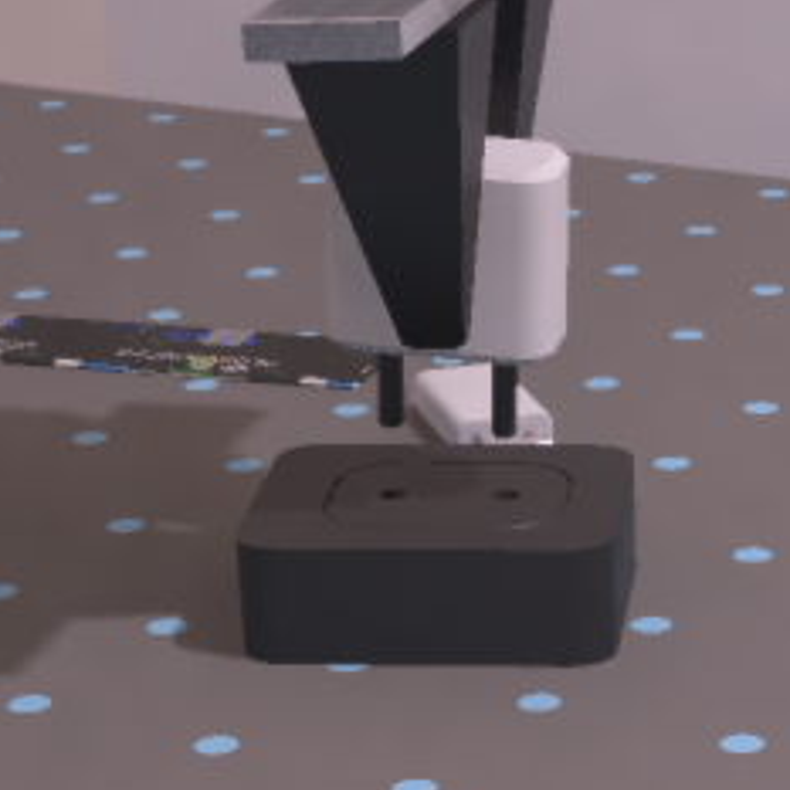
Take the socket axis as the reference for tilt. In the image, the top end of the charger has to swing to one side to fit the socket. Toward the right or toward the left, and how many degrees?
Toward the left, 3°

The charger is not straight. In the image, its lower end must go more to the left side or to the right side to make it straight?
right

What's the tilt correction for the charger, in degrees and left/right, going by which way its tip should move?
3° right

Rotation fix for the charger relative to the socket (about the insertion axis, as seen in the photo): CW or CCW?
CCW

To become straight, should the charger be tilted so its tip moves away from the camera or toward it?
It should be tilted so its tip moves toward the camera.

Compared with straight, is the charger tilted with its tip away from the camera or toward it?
It's tilted with its tip away from the camera.

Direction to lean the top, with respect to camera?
Away from the camera.
